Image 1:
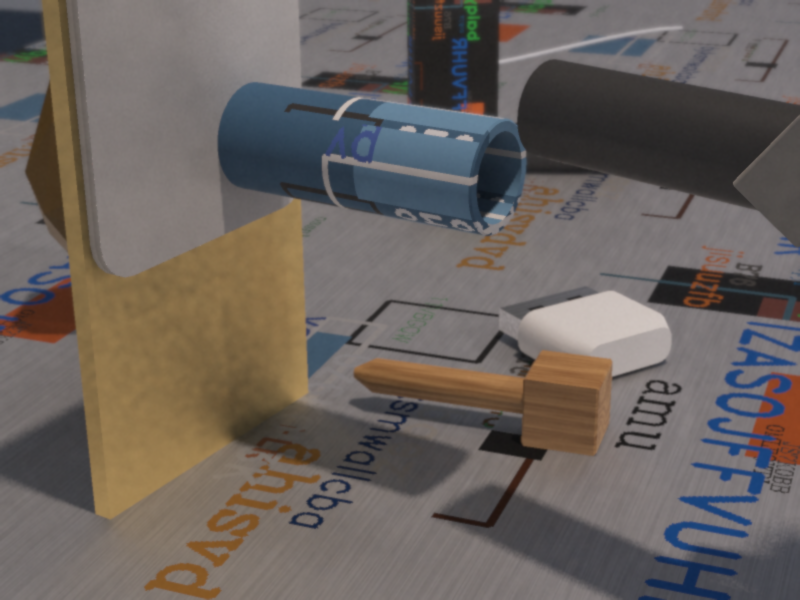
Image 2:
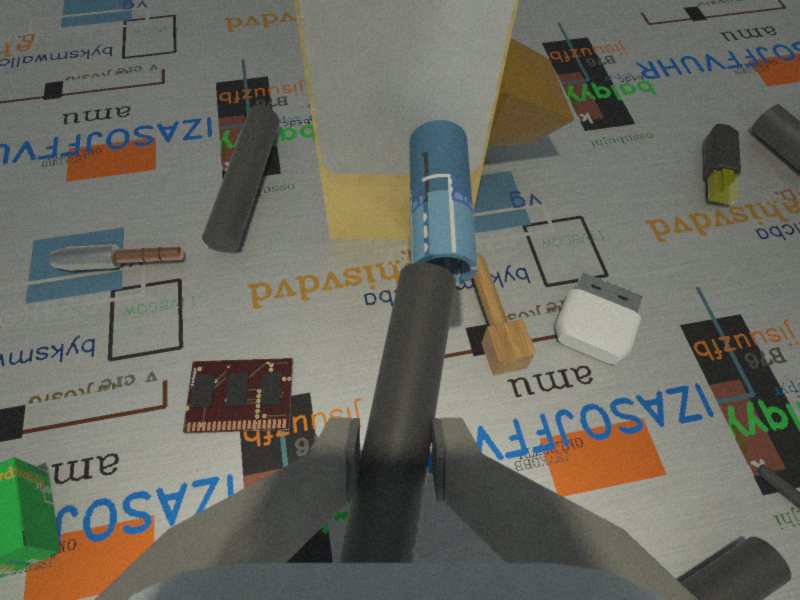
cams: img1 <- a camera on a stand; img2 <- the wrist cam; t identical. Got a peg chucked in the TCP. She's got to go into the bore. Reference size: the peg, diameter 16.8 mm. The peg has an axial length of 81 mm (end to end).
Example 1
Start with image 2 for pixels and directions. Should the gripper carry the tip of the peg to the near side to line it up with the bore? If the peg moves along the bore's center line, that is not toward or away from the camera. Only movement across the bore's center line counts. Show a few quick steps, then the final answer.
Image 2: tip at [427, 278], bore at [444, 271]
Image 1: tip at [547, 108], bore at [499, 178]
Let g be the gap along the axis, d the offset away from image 2's camera, and s the offset to the right in image 2
s ≈ -5.3 mm
In image 2 it looks 1.9 mm out along the axis: 0.85 g + 0.53 d + 0.01 s = 1.9
In image 1 it looks -13.1 mm across the axis (down is positive): 0.91 d - 0.42 s = -13.1
Solving: g = 12.8 mm, d = -16.8 mm
Final answer: No
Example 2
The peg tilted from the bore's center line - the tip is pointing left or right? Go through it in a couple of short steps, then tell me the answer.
Tip at [427, 278]
50 mm back along its center line: [397, 445]
If it were straight, that would be at [433, 448]
The difference has a component of 35.8 px left
At about 3.95 px/mm, that's 35.8 / 3.95 = 9.1 mm
Its tail end leans asin(9.1 / 50) = 10° that way, so its tip points right
Final answer: Right
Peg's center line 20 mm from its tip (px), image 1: [646, 129]
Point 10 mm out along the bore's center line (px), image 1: [548, 186]
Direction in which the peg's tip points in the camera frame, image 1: [-0.73, -0.26, 0.63]
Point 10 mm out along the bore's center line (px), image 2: [445, 297]
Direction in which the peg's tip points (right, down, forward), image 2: [0.18, -0.87, 0.46]
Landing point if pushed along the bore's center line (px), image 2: [426, 242]
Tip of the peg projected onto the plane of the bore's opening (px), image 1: [482, 99]
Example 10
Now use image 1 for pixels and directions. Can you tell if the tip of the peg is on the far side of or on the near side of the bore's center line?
Near side
